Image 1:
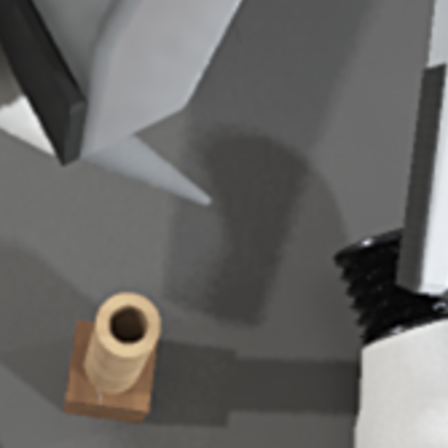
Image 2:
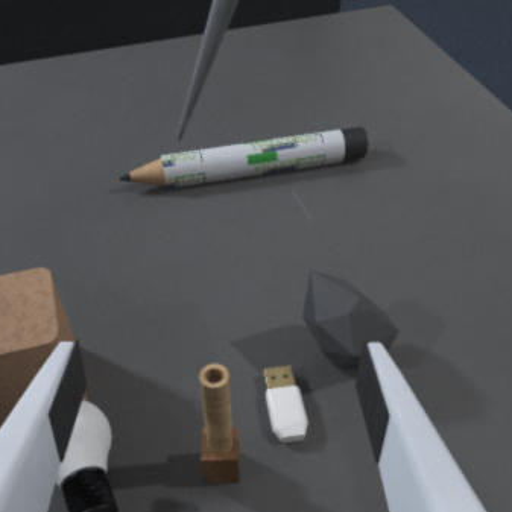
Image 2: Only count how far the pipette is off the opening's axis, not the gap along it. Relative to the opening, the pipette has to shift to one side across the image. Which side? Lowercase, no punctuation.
right
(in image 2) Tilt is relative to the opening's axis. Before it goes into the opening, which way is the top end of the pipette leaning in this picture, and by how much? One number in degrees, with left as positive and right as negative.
-23°
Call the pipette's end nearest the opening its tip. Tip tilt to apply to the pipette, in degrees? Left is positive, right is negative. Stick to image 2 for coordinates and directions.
-23°
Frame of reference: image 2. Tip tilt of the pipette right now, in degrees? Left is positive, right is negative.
+23°
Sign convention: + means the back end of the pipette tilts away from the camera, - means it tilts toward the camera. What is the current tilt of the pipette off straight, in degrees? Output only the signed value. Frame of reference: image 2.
+3
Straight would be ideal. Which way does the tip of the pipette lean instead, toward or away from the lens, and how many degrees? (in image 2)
Toward the lens, 3°
